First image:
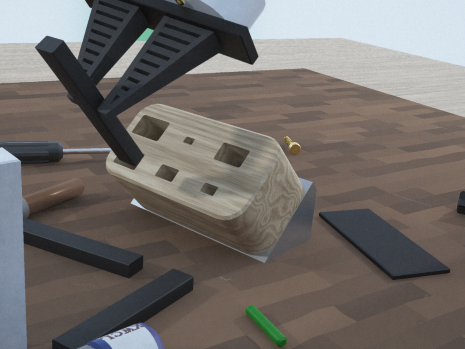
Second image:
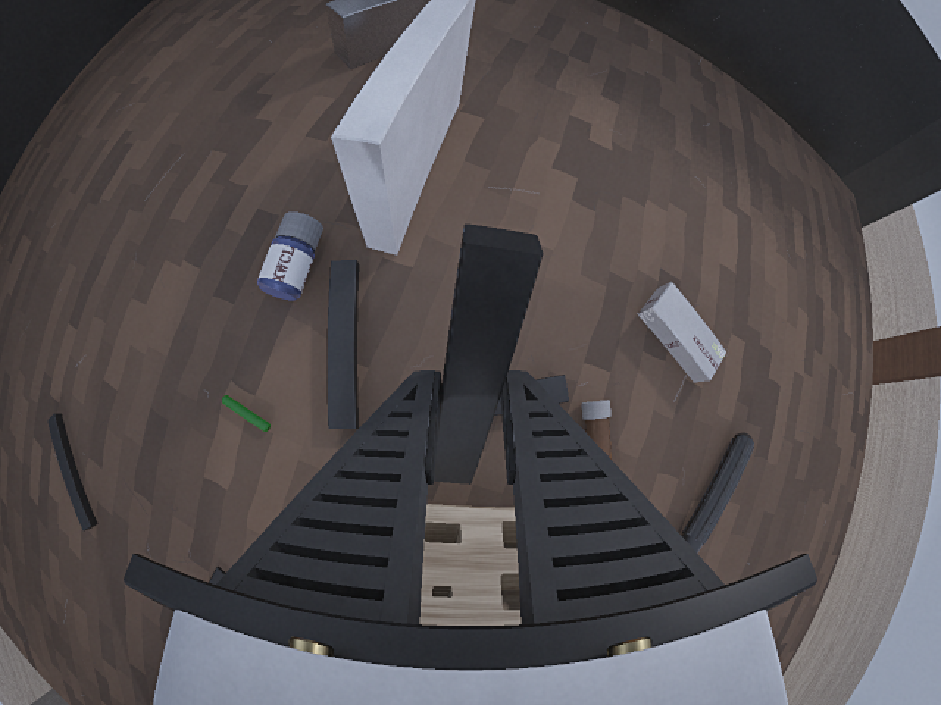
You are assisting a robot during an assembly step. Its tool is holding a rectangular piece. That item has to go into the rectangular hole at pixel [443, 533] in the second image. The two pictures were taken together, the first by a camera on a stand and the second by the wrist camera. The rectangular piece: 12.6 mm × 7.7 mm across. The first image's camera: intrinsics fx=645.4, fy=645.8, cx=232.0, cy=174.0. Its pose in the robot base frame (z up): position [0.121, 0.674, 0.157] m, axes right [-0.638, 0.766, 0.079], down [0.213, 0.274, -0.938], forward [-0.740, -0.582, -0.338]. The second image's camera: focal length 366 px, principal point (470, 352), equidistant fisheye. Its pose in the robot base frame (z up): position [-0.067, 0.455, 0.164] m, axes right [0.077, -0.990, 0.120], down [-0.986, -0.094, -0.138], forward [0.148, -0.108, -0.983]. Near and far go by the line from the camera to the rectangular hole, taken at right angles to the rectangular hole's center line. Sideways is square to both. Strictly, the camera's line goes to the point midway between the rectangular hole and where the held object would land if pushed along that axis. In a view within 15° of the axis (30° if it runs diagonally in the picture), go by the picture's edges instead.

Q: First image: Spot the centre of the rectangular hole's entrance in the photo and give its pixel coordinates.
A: (166, 172)
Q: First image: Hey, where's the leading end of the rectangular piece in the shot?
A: (131, 157)
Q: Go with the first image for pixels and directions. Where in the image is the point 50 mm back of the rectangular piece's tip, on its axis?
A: (80, 87)
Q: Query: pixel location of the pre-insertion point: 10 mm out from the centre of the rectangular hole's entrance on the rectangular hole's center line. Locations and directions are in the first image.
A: (158, 162)
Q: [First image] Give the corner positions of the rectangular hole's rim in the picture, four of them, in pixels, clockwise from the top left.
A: (162, 163), (179, 170), (171, 182), (154, 175)
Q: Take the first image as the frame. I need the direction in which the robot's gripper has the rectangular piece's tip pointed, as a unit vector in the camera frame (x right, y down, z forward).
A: [0.34, 0.60, 0.73]
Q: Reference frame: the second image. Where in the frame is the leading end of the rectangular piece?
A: (451, 471)
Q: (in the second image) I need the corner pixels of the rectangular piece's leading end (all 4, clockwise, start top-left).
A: (432, 459), (472, 462), (472, 484), (430, 480)
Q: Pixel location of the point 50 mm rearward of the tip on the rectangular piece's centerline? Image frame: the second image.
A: (477, 353)
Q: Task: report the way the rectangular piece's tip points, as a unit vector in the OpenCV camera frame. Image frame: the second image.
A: [-0.14, 0.72, 0.68]
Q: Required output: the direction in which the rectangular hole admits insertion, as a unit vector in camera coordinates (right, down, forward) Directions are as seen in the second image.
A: [-0.14, 0.78, 0.61]
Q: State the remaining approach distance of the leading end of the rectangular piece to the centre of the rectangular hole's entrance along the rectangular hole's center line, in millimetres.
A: 27.5 mm
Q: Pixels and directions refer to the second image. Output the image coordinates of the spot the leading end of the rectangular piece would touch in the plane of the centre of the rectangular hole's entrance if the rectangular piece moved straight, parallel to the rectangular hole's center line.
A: (444, 511)
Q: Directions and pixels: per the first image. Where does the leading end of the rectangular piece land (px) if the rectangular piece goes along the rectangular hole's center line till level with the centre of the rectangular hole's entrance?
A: (157, 186)
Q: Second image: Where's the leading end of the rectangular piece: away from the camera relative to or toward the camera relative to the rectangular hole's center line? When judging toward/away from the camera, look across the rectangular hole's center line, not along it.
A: Away
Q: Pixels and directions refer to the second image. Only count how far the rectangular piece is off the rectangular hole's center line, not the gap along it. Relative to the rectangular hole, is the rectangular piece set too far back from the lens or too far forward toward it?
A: Too far back from the lens, 8.8 mm.
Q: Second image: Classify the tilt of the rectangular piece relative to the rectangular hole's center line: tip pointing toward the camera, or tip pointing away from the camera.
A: Away
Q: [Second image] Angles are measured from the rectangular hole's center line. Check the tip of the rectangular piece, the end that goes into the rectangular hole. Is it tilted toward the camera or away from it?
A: Away from it
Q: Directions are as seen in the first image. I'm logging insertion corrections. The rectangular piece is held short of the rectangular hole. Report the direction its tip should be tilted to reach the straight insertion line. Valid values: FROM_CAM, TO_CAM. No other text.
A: FROM_CAM
